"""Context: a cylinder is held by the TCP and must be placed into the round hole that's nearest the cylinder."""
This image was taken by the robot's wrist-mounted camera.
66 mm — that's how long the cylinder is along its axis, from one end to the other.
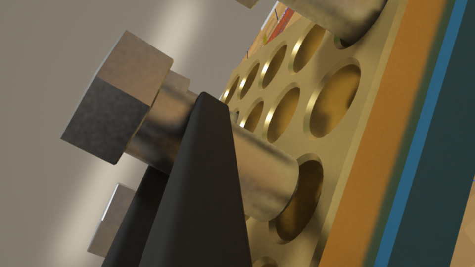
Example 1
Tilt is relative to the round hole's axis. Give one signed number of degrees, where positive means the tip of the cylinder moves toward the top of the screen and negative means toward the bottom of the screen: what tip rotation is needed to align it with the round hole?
5

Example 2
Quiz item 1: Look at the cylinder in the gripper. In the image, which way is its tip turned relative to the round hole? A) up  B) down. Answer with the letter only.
B

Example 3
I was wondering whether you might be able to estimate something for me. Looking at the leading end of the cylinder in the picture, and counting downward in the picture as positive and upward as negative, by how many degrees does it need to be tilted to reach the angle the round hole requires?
-5°

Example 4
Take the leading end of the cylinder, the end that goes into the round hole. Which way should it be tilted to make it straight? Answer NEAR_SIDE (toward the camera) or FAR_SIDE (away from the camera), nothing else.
NEAR_SIDE

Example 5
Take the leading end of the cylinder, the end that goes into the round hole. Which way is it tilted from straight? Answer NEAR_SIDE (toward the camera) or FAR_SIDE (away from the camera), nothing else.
FAR_SIDE

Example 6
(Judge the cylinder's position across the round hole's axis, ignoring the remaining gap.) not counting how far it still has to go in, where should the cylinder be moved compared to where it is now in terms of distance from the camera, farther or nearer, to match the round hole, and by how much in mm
nearer, 2.9 mm

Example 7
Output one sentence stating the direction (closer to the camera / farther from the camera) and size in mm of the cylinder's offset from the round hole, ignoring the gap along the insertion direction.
The cylinder is 2.9 mm farther from the camera.
